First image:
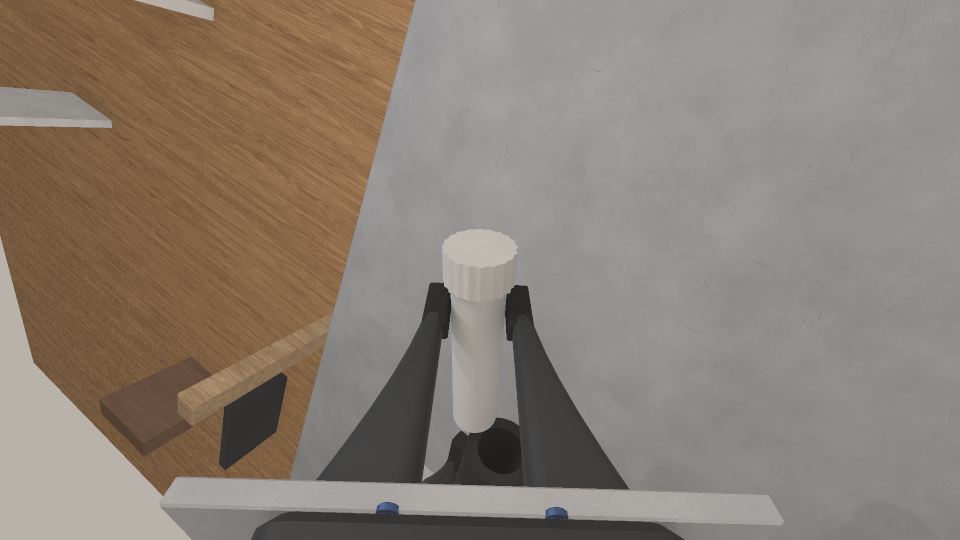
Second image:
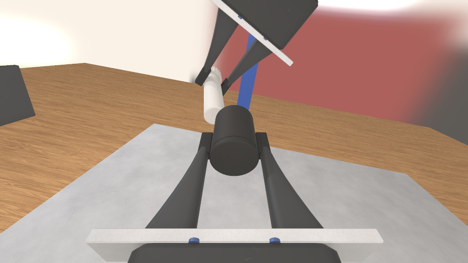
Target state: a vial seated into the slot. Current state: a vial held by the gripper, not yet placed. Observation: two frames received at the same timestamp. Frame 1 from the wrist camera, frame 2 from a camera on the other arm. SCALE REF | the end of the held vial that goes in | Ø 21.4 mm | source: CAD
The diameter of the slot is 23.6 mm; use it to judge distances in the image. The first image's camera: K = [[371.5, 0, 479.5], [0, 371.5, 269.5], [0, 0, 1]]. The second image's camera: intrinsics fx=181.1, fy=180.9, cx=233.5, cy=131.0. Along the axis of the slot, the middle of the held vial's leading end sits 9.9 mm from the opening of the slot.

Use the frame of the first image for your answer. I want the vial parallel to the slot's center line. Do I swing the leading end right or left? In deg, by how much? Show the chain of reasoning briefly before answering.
Leading end at (474, 414)
50 mm back along its center line: (477, 342)
If it were straight, that would be at (494, 345)
The difference has a component of 17.0 px left
At about 2.37 px/mm, that's 17.0 / 2.37 = 7.2 mm
Its back end leans asin(7.2 / 50) = 8° that way, so its leading end points right
So: 8 degrees left
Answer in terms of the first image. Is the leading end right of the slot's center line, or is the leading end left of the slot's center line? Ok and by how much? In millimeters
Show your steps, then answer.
Leading end at (474, 414), slot at (501, 449)
Gap along the axis ≈ 9.9 mm
Pushed straight in, it lands at (471, 425)
Its miss has a component of 35.6 px left
Scale that way ≈ 2.02 px/mm
Offset = 35.6 / 2.02 = 17.6 mm
So: 17.6 mm left
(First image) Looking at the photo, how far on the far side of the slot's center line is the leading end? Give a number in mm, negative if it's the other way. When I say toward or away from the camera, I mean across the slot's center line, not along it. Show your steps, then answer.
The first image: leading end at (474, 414), slot at (501, 449)
The second image: leading end at (214, 116), slot at (234, 121)
Let g be the gap along the axis, d the offset away from the first image's camera, and s the offset to the right in the first image
s ≈ -17.7 mm
In the first image it looks 9.2 mm out along the axis: 0.52 g + 0.85 d + 0.07 s = 9.2
In the second image it looks 5.3 mm out along the axis: 0.54 g - 0.79 d - 0.27 s = 5.3
Solving: g = 10.0 mm, d = 6.2 mm
So: +6.2
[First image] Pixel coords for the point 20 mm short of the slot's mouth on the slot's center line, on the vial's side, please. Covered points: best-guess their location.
(509, 426)
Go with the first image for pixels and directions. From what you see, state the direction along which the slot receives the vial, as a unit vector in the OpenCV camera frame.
[-0.17, 0.80, 0.57]
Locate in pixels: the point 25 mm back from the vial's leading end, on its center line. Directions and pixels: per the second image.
(213, 102)
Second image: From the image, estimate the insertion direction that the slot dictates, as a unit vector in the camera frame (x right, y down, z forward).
[0.00, 0.59, -0.81]
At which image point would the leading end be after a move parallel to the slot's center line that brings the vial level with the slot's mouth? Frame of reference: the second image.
(213, 121)
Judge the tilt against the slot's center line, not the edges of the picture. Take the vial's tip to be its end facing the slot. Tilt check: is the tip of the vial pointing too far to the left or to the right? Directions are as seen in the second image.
right
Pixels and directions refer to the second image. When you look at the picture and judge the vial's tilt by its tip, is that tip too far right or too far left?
The tip is too far right.
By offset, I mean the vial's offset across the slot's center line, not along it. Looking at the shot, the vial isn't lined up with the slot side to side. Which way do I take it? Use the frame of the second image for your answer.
Right
